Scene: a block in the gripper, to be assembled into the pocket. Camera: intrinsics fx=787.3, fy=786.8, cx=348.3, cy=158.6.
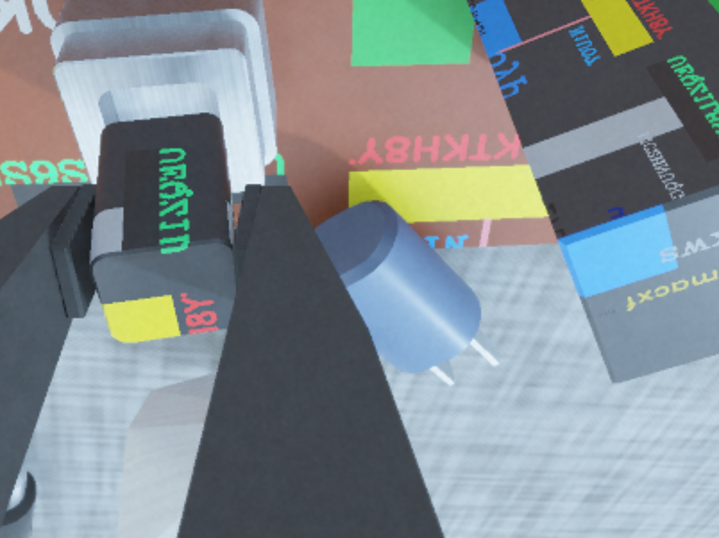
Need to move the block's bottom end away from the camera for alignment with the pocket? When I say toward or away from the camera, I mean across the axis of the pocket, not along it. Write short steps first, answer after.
Leading end at (168, 161), pocket at (165, 132)
Gap along the axis ≈ 10.5 mm
Pushed straight in, it lands at (175, 119)
Its miss has a component of 14.7 px toward the camera
Scale that way ≈ 4.83 px/mm
Offset = 14.7 / 4.83 = 3.0 mm
So: yes
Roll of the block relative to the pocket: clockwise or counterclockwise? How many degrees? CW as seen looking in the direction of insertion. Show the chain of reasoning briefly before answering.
Across its leading end, its midline runs from (109, 168) to (227, 154)
Matched to the pocket, that would run from (109, 170) to (226, 152)
So it's rolled about 3° clockwise
So: clockwise, 3°
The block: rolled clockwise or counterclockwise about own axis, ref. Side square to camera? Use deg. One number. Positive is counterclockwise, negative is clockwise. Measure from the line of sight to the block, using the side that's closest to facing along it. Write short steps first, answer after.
Across its leading end, its midline runs from (109, 168) to (227, 154)
Square to the camera, that would run from (108, 162) to (227, 160)
So it's rolled about 8° counterclockwise
So: 8
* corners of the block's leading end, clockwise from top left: (97, 122), (221, 109), (232, 196), (120, 210)
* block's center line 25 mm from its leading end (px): (171, 288)
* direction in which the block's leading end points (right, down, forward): [-0.18, -0.64, 0.74]
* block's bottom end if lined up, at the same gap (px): (158, 175)
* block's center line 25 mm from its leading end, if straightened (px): (148, 289)
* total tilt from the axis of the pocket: 6°
